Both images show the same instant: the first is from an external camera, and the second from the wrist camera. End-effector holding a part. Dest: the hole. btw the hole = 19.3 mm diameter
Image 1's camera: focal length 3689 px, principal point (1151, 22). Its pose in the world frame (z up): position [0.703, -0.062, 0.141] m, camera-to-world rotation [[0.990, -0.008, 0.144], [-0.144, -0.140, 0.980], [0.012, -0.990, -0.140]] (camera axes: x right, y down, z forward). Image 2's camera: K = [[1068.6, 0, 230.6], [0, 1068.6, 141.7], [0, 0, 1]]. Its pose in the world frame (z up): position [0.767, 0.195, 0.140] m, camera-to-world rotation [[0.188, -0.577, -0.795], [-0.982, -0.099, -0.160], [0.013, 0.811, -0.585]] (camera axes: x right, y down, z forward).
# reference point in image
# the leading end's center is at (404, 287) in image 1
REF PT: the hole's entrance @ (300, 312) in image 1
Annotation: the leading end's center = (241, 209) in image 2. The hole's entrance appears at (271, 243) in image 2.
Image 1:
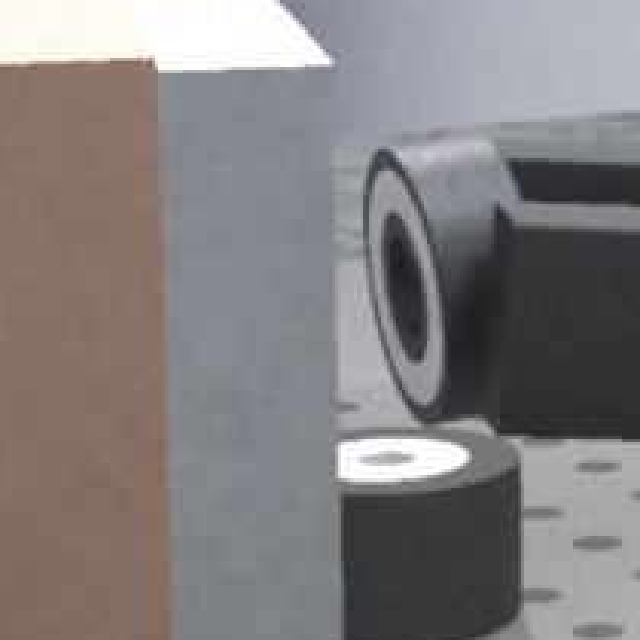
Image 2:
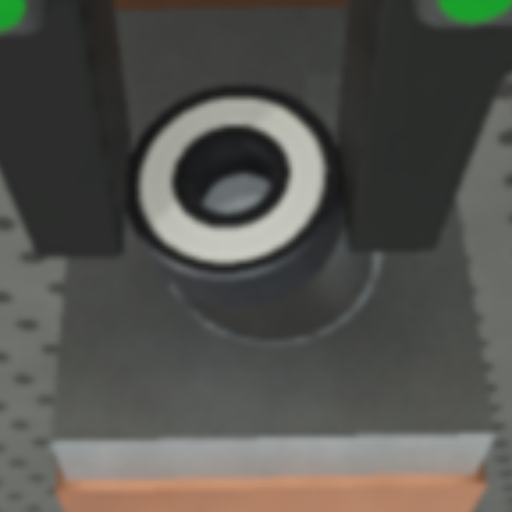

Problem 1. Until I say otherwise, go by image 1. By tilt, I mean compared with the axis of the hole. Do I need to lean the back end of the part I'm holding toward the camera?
Yes.
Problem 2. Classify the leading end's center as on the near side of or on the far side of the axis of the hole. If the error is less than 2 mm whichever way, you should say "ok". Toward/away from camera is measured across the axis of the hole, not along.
far side
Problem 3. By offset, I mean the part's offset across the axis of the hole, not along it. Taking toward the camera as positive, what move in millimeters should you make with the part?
2.6 mm
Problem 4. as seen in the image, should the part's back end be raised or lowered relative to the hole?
it should be lowered.
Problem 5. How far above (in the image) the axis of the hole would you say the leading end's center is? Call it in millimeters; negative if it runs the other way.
1.2
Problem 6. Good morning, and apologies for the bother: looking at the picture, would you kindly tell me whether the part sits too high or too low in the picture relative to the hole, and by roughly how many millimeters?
Too high, by 1.2 mm
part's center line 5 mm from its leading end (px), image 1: (478, 274)
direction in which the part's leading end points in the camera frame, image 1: [-0.88, 0.14, -0.45]
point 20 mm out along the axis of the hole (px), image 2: (275, 114)
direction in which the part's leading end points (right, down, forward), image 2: [0.15, 0.50, 0.85]
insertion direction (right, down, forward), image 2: [0.01, 0.59, 0.81]
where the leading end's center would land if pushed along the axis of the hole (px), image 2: (241, 249)
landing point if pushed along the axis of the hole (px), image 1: (294, 294)
